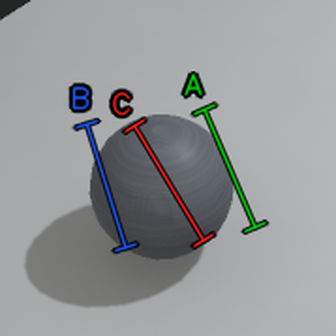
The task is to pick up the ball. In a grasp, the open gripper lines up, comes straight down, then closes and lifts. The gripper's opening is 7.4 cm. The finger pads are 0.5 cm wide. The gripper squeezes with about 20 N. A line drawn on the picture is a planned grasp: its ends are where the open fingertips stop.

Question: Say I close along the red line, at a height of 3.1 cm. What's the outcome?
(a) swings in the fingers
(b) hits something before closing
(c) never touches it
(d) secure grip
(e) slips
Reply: d
